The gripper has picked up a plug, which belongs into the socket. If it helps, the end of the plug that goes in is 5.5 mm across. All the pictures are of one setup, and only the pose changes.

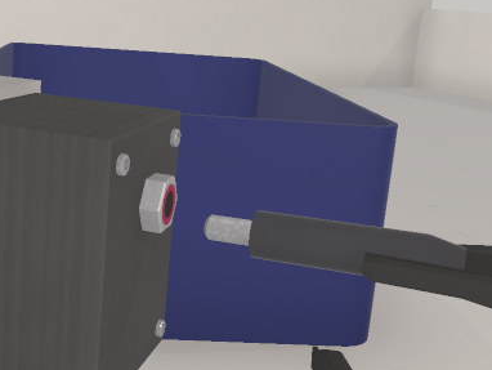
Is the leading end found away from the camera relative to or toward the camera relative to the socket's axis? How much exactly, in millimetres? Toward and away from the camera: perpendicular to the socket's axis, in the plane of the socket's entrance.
away, 6 mm
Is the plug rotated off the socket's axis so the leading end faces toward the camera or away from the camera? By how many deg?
away, 5°
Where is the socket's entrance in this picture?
(168, 204)
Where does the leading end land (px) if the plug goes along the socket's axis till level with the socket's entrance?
(173, 220)

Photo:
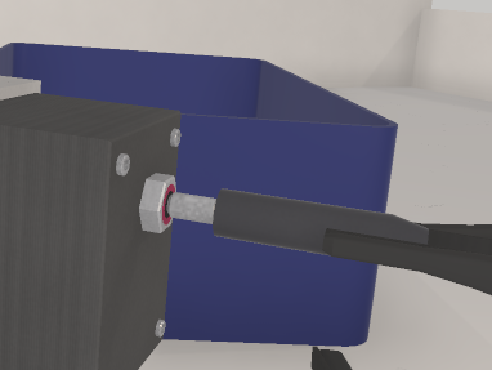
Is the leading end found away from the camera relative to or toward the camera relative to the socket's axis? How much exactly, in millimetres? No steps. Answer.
0 mm
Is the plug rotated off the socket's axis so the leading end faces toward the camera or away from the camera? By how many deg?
0°
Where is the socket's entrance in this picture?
(168, 204)
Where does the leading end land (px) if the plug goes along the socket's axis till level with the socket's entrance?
(169, 204)

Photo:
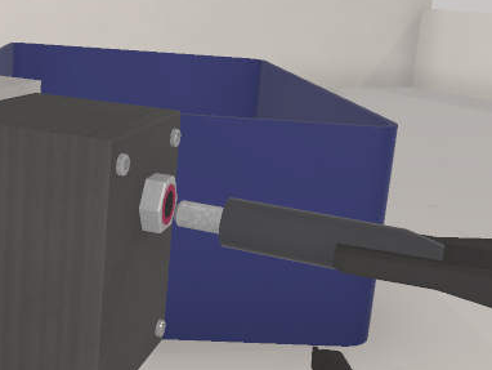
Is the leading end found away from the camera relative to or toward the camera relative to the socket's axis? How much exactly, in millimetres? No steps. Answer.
toward, 3 mm
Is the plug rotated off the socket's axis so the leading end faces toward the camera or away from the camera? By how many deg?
away, 4°
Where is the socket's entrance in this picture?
(168, 204)
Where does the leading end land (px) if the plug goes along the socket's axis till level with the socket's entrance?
(163, 210)

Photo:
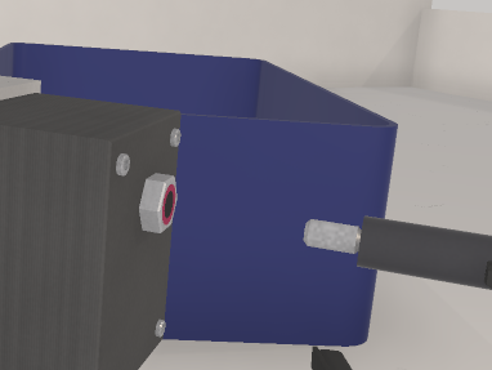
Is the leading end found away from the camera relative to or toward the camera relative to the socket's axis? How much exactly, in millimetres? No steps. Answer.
toward, 1 mm
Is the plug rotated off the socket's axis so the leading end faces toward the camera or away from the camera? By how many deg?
0°
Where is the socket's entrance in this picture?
(168, 204)
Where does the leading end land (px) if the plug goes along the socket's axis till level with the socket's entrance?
(167, 208)

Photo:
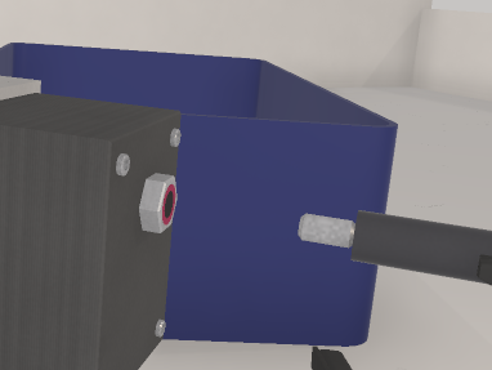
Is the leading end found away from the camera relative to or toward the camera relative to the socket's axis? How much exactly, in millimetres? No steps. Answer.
0 mm
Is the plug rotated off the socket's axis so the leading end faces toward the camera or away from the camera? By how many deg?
0°
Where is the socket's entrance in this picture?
(168, 204)
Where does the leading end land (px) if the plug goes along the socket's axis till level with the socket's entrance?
(168, 204)

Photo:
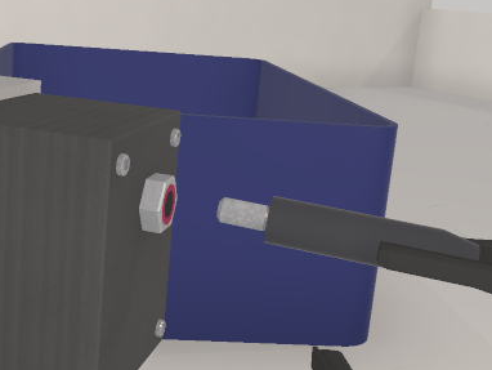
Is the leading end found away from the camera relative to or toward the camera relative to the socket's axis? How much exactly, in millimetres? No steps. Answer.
away, 4 mm
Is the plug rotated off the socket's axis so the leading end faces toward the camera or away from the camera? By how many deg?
toward, 4°
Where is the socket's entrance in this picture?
(168, 204)
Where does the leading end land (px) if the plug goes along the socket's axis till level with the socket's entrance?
(174, 201)

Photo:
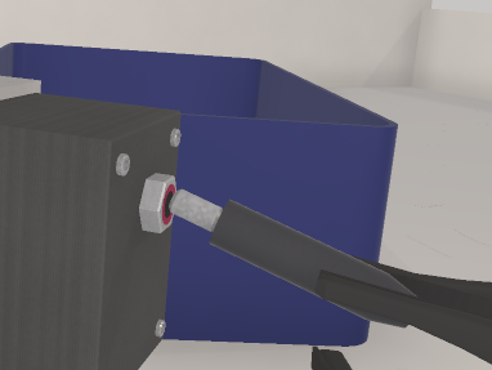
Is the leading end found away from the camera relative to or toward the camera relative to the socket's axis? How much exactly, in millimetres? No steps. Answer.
toward, 3 mm
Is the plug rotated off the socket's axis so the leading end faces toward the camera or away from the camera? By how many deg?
toward, 6°
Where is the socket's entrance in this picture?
(168, 204)
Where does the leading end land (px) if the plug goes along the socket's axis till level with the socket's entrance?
(165, 197)

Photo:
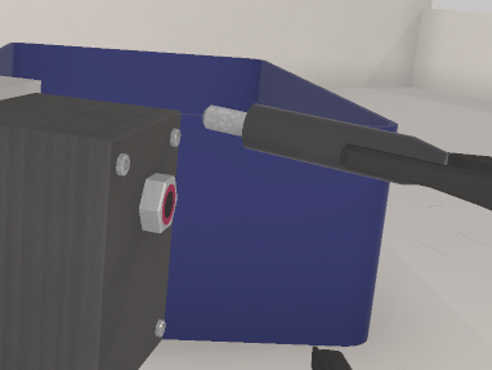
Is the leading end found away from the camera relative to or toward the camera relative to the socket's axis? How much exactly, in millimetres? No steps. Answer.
away, 12 mm
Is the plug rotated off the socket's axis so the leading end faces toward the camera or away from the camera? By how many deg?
away, 8°
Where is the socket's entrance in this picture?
(168, 204)
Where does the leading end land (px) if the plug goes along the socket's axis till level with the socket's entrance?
(196, 114)
